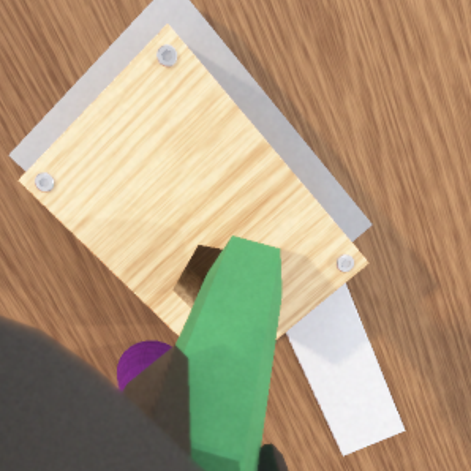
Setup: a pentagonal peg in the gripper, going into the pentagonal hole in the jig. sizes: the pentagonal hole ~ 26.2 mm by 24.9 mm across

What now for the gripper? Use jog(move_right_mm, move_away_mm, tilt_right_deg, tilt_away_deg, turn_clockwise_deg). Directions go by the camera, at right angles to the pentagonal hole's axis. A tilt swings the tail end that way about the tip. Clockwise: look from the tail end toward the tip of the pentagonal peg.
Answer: jog(-9.7, 5.4, 12, -1, -2)
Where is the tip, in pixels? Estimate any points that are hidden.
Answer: (247, 272)
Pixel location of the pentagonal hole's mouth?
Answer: (217, 284)
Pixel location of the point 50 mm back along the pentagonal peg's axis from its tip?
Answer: (223, 355)
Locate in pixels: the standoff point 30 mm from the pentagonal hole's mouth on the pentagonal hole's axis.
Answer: (222, 320)
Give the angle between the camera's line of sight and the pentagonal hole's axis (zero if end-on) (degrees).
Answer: 18 degrees
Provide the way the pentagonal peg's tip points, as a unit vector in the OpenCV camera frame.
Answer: [0.16, -0.45, 0.88]
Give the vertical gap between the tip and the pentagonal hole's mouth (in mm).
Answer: 12 mm
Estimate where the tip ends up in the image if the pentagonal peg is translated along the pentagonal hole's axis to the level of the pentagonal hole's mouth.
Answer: (244, 260)
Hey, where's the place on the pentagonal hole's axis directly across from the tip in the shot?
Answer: (219, 297)
